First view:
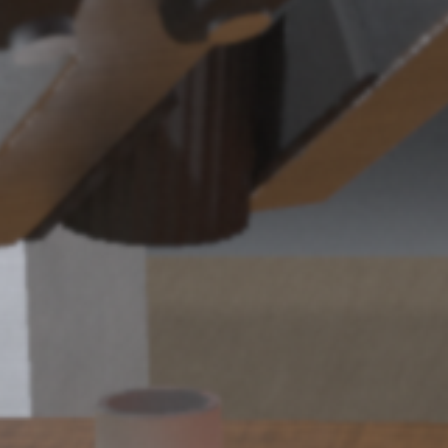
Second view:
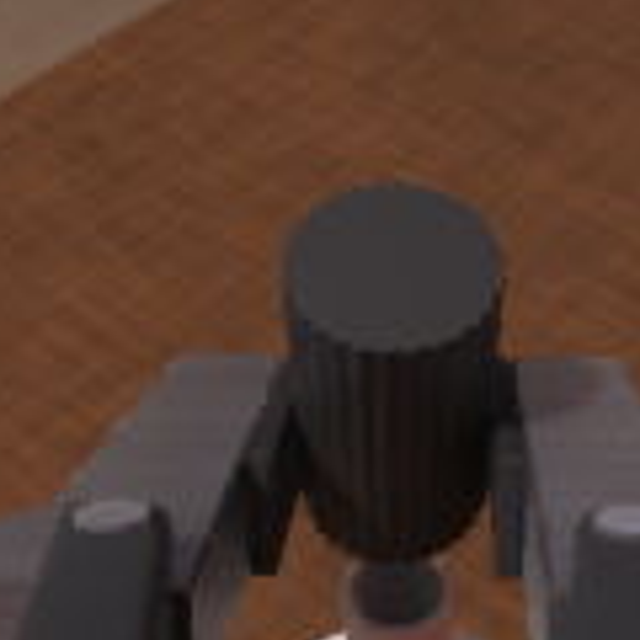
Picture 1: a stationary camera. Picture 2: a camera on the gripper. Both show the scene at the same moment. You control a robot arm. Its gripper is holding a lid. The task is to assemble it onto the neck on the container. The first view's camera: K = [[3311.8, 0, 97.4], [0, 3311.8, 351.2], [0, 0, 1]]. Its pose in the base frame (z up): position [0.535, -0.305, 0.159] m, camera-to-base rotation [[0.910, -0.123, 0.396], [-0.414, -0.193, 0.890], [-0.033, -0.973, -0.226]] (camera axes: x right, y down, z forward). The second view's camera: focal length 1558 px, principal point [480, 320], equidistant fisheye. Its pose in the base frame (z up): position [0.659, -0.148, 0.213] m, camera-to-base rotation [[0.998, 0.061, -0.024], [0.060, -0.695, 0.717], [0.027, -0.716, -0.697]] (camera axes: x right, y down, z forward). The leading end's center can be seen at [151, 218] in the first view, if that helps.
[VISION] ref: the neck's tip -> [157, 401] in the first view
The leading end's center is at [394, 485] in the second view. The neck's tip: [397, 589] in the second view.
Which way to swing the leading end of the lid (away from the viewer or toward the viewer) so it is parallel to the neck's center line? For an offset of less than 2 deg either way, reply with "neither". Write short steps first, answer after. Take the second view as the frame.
If it were straight, the lid would be seen about 40° from end-on
It's seen about 32° from end-on
Its rear end leans 40 - 32 = 8° toward the viewer, so its leading end points away from the viewer
=> toward
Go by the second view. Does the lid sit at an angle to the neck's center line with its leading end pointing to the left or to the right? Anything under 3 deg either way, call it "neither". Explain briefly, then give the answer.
Leading end at [394, 485]
30 mm back along its center line: [392, 263]
If it were straight, that would be at [389, 226]
The difference has a component of 2.6 px to the right
At about 13.64 px/mm, that's 2.6 / 13.64 = 0.2 mm
Its rear end leans asin(0.2 / 30) = 0° that way
=> neither
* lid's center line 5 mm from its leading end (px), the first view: [153, 160]
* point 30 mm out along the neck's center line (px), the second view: [393, 371]
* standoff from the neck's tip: 15.6 mm
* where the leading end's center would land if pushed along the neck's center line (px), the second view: [396, 589]
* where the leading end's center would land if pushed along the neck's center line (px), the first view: [156, 401]
